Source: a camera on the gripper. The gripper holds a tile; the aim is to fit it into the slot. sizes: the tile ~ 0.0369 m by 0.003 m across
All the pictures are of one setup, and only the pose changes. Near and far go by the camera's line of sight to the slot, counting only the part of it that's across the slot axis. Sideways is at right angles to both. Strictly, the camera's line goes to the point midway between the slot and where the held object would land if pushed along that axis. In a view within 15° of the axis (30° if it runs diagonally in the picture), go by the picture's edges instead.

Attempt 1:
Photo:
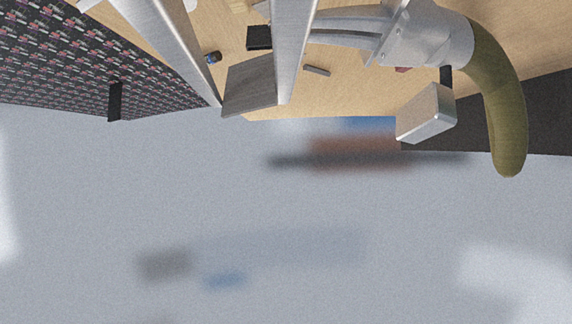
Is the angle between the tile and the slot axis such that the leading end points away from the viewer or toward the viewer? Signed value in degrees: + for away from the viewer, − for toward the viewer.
8
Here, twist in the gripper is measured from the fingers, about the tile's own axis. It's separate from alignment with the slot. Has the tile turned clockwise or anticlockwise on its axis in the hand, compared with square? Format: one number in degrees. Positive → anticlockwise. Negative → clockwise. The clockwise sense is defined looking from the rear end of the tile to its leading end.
20

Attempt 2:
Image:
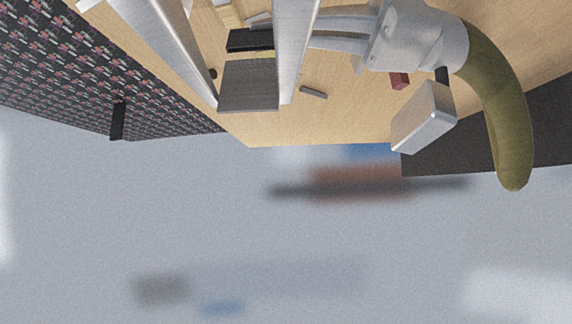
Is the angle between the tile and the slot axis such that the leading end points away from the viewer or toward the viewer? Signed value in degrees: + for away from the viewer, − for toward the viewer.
0
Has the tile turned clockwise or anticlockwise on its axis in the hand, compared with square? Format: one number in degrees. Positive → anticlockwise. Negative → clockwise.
0

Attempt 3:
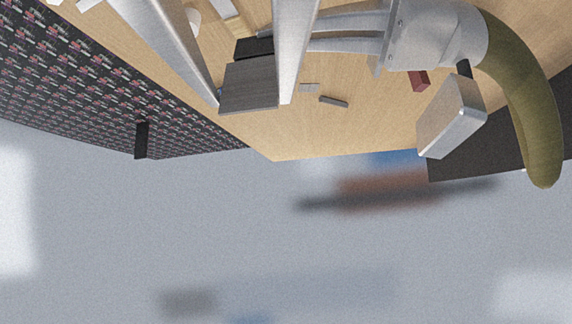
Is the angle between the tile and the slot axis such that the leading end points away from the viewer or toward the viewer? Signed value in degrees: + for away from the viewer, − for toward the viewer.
-4
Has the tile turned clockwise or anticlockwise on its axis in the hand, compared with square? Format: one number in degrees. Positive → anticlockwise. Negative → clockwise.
9

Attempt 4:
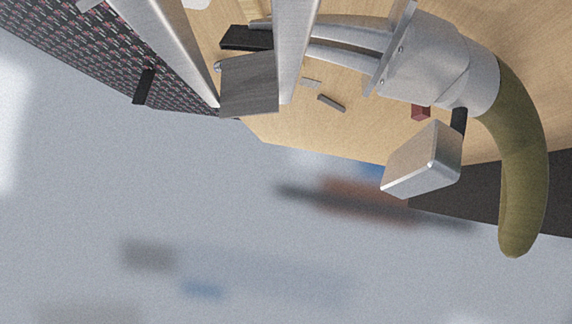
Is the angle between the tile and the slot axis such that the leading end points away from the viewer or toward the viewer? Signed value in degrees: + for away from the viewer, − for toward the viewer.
-6
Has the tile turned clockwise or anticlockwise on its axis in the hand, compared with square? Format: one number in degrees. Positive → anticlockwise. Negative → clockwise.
9

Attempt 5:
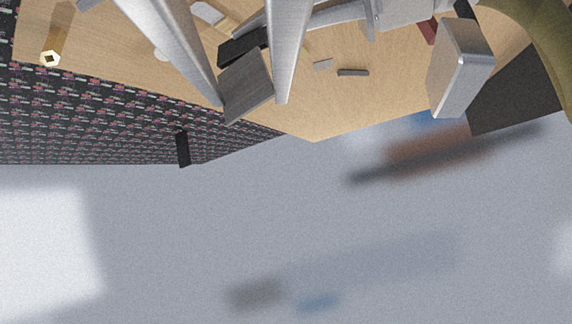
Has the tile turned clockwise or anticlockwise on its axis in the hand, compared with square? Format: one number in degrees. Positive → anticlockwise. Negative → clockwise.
29

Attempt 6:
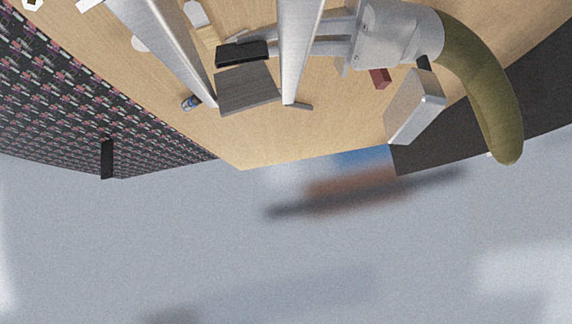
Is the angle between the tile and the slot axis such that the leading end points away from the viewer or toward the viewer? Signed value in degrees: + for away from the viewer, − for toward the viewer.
7
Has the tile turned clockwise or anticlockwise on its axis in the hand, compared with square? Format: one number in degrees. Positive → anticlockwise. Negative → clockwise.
2
